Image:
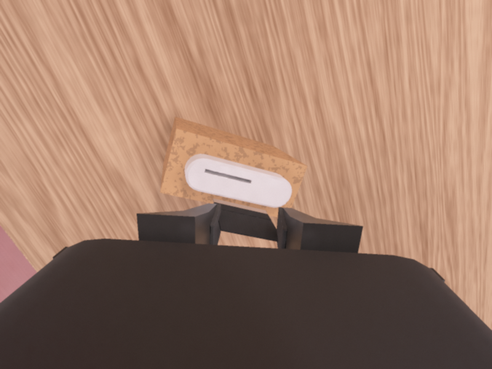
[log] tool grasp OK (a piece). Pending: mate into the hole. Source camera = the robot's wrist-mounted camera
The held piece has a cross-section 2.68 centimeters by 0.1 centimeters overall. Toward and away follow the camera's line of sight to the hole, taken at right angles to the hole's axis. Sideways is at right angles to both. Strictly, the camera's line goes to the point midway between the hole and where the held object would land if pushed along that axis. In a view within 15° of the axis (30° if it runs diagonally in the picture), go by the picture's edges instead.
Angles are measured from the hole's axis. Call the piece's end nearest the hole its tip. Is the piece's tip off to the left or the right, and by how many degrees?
The right, 3°

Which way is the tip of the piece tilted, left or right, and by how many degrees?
Right, 3 degrees

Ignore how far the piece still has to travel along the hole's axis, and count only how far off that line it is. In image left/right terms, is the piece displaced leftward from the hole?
Yes

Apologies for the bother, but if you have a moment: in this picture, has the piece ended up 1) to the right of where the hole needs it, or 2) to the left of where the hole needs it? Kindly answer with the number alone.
2

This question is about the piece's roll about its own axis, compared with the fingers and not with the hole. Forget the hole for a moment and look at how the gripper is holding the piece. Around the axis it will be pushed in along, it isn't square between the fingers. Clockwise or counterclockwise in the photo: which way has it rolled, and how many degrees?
clockwise, 17 degrees

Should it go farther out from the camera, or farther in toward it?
Farther in toward the camera, 4.5 mm.

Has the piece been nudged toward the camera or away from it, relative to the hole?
Away from it

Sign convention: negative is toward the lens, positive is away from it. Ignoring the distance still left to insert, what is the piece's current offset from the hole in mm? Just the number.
4.5
